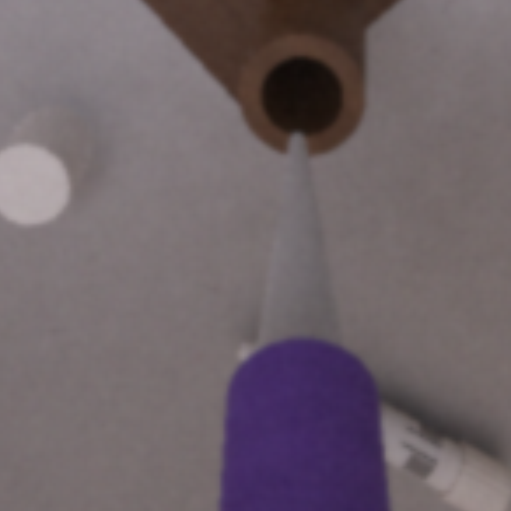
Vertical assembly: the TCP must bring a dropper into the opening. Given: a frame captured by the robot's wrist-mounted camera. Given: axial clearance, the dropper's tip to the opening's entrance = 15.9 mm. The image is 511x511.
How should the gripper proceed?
Tilt the dropper's rear end 5° to the left and 7° nearer to the camera, pivoting on its tip. Then slide it straight in.
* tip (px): (297, 139)
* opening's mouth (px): (301, 96)
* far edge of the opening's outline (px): (296, 135)
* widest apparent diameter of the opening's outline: 84 px
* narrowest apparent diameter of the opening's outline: 79 px
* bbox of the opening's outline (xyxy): [260, 56, 343, 136]
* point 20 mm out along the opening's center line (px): (294, 145)
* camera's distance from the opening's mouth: 19.5 cm
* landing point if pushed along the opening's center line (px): (302, 101)
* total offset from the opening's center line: 0.9 mm
